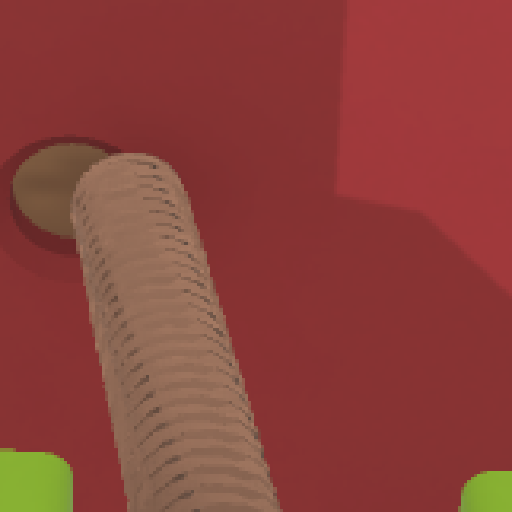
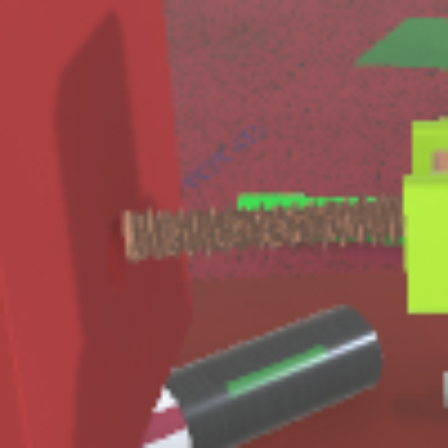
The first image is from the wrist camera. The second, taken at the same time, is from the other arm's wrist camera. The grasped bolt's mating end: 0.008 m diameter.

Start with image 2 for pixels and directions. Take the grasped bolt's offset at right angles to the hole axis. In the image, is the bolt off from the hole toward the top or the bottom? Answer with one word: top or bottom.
top
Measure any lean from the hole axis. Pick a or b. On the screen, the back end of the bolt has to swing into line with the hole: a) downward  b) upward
a
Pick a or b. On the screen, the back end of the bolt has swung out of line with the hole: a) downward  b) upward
b
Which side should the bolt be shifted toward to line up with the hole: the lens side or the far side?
the lens side
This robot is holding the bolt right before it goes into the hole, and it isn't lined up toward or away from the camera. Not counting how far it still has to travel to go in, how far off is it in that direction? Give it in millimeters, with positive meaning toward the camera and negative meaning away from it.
-3 mm
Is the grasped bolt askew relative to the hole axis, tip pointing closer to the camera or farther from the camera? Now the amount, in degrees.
8° closer
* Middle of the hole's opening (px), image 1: (71, 210)
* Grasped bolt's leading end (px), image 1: (127, 200)
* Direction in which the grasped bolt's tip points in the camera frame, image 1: [-0.14, -0.40, 0.90]
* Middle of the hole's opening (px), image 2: (117, 255)
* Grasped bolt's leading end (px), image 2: (126, 236)
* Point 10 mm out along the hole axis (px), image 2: (184, 254)
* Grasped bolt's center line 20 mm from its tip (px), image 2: (260, 227)
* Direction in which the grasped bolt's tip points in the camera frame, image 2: [-1.00, 0.07, -0.02]
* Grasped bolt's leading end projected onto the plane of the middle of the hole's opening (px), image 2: (122, 236)
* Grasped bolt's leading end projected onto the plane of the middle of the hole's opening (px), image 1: (128, 195)
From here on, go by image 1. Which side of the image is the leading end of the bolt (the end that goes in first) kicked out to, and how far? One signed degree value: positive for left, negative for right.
9°
